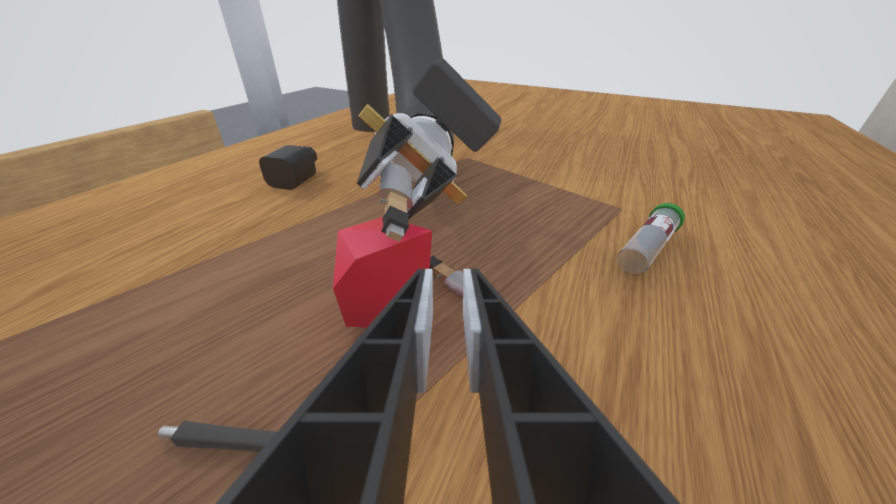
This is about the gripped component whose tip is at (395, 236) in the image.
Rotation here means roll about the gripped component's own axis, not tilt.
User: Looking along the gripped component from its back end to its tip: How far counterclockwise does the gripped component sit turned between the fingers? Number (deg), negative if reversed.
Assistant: -10

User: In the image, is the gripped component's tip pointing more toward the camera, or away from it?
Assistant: toward
